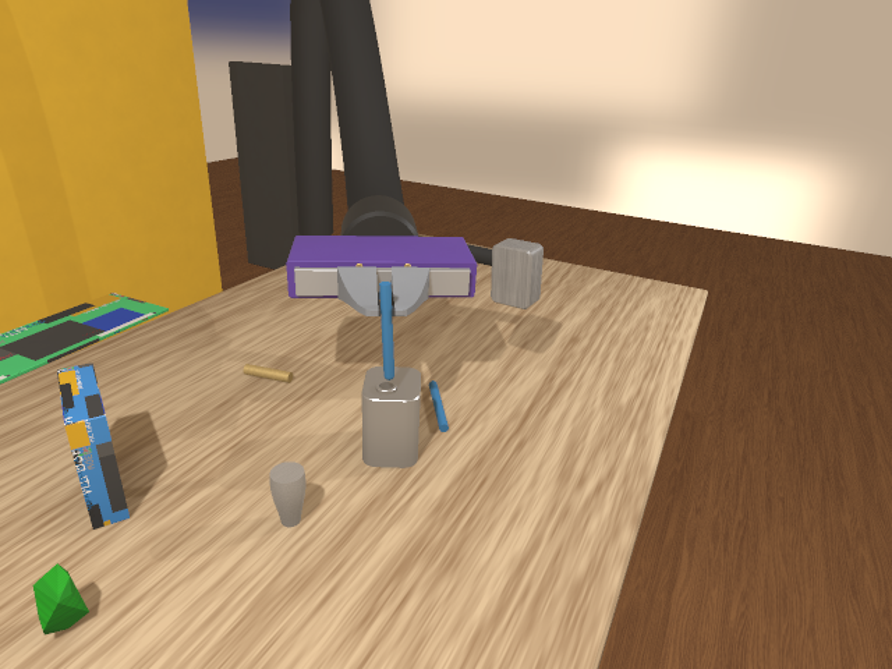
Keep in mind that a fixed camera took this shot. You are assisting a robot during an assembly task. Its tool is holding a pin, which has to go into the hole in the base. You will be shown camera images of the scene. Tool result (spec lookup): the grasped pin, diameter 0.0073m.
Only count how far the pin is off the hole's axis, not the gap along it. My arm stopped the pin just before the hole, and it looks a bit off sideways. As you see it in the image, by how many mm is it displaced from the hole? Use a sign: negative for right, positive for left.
-2.0 mm
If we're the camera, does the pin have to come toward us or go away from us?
away from us
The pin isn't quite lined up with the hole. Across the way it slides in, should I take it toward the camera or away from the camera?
away
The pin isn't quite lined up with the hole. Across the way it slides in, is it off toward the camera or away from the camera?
toward
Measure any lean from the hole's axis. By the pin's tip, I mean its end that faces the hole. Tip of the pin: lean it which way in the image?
Left
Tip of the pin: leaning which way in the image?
Right
